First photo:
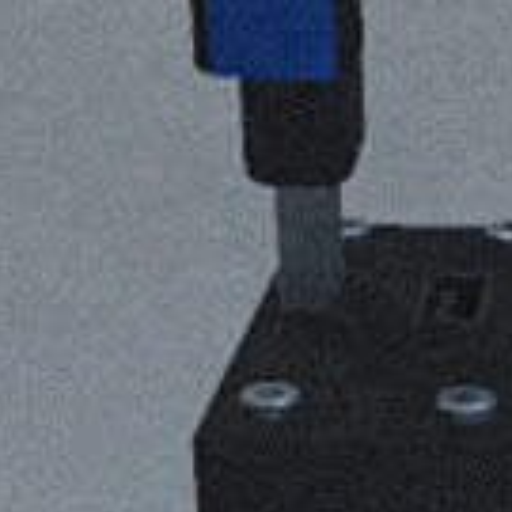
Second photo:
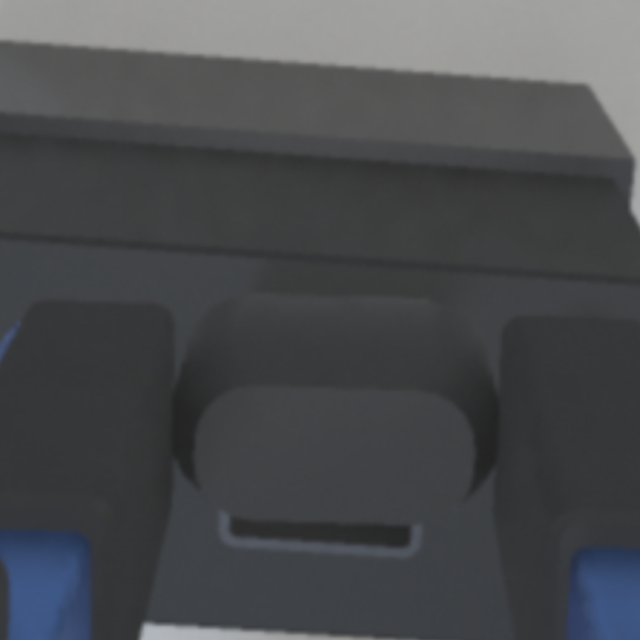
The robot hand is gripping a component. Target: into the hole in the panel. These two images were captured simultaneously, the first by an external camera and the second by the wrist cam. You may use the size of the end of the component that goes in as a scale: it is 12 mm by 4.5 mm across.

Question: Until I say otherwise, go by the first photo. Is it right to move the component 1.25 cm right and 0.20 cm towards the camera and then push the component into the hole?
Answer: No. Twist the component 2.2° clockwise, as seen from its tail end. Then make that move, and push it straight in.
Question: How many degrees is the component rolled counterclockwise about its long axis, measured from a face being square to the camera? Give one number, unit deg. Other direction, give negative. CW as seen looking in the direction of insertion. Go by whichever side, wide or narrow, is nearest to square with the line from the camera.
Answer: -6.9
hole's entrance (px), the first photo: (454, 298)
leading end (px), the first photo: (313, 292)
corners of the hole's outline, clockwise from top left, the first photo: (434, 276), (488, 277), (475, 321), (418, 320)
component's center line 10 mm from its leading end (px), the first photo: (307, 181)
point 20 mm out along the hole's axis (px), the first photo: (448, 71)
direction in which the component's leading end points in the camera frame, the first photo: [-0.01, 0.86, 0.51]
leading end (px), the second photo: (338, 327)
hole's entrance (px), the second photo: (321, 508)
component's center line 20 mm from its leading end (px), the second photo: (336, 402)
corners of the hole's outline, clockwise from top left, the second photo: (232, 466), (415, 479), (410, 548), (228, 536)
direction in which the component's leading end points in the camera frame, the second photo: [-0.02, -0.28, 0.96]
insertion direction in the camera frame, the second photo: [-0.02, -0.28, 0.96]
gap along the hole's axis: 0.02 cm
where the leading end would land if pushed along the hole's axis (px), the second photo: (338, 327)
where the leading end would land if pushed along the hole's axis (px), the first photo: (313, 294)
